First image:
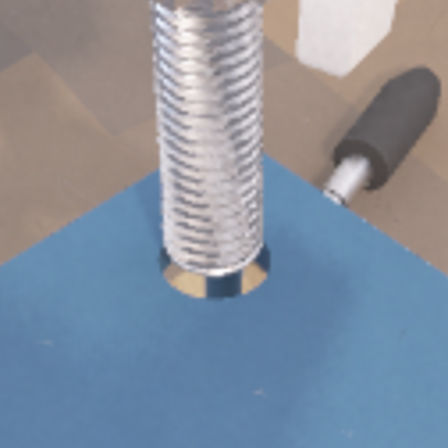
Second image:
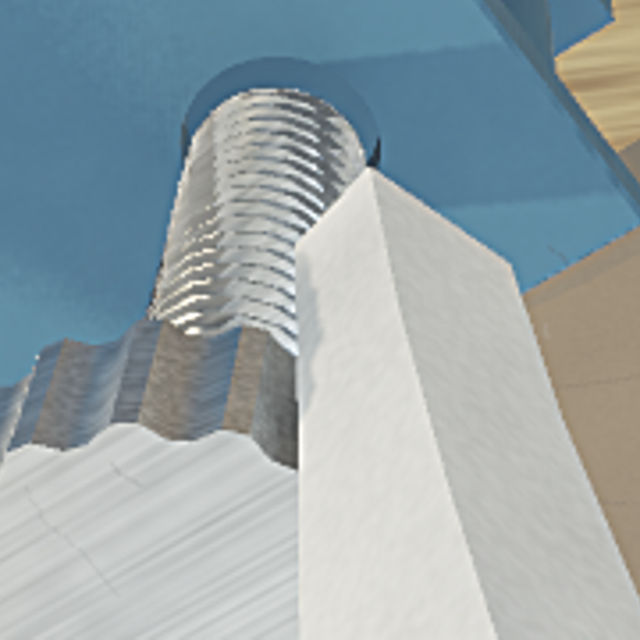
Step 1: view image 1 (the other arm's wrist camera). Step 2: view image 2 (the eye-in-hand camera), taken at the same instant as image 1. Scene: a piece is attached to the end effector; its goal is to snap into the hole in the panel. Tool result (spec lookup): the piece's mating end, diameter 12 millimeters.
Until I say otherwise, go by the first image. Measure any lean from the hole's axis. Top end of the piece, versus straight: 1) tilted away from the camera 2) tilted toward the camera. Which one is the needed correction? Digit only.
1
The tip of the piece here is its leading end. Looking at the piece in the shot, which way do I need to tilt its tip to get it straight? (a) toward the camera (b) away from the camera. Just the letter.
a
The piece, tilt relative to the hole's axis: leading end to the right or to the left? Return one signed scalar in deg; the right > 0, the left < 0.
1
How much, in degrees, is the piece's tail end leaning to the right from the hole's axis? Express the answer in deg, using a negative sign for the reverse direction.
-1
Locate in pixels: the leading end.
(213, 242)
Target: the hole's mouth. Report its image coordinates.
(215, 259)
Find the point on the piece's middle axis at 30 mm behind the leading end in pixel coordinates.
(207, 42)
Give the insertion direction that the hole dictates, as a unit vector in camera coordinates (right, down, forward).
[-0.04, 0.70, 0.72]
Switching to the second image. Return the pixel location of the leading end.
(278, 164)
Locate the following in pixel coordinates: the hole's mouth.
(280, 147)
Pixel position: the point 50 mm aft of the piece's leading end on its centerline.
(186, 634)
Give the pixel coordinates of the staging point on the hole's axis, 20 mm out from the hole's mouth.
(263, 304)
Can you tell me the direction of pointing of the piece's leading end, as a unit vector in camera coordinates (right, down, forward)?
[0.12, -0.31, 0.94]
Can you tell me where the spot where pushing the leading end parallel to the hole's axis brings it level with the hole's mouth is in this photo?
(280, 145)
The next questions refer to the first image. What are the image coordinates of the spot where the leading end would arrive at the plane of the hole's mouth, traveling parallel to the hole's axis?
(213, 259)
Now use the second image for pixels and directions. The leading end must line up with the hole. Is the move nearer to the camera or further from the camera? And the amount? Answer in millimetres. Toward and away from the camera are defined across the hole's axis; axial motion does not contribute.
Further, 0.2 mm
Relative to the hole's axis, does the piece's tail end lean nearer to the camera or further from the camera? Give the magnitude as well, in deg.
Nearer, 2 degrees
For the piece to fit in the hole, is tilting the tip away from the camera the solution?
No
